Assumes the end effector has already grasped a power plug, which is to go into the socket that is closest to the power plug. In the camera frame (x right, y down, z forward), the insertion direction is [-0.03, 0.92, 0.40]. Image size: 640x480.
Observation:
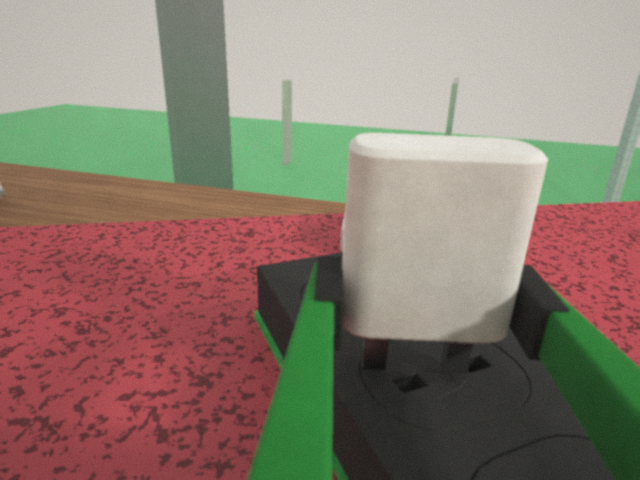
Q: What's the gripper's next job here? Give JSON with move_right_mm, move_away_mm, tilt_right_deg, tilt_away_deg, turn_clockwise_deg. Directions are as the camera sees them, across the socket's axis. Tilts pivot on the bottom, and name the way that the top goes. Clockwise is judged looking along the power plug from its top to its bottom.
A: {"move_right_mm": 8.1, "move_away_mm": 3.1, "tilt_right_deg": 0, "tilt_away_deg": 0, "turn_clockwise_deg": -25}
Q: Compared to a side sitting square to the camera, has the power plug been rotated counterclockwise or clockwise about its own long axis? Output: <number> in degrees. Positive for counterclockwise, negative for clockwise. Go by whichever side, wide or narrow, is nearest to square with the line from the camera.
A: 14
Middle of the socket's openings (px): (443, 372)
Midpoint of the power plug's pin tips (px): (413, 368)
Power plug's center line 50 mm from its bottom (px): (437, 194)
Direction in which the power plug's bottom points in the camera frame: [-0.04, 0.92, 0.40]
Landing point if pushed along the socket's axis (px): (412, 373)
